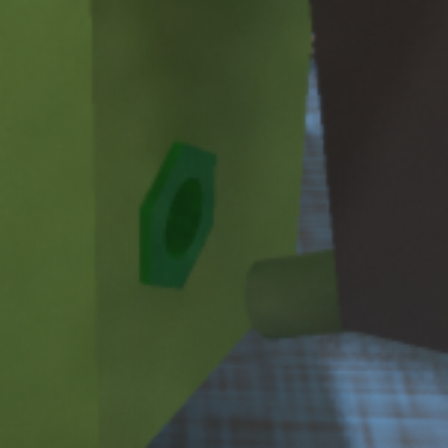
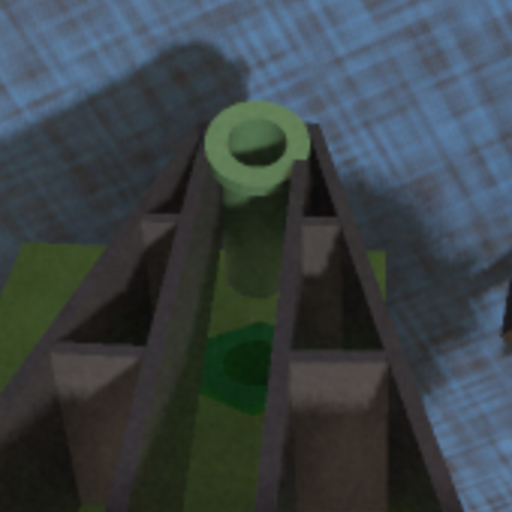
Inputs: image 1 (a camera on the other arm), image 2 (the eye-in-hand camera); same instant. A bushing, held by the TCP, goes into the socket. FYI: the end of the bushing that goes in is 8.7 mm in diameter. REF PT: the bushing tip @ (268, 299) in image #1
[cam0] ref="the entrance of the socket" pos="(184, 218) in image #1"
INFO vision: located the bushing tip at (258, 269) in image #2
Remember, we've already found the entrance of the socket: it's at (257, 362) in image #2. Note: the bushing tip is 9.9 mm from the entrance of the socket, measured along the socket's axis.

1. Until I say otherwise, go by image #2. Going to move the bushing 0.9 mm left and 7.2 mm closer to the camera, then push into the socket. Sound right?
Not yet. Tilt the bushing's rear end 24.3° farther from the camera, pivoting on its tip. Then make that move, and guide it straight in.
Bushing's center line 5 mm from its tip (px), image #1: (309, 294)
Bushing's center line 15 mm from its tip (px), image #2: (257, 209)
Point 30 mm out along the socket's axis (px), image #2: (245, 169)
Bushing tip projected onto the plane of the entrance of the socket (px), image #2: (261, 327)
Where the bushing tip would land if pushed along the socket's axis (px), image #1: (182, 277)
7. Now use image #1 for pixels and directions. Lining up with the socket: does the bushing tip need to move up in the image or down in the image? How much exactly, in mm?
6.3 mm up
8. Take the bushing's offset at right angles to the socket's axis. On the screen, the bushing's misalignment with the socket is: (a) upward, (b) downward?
(b) downward
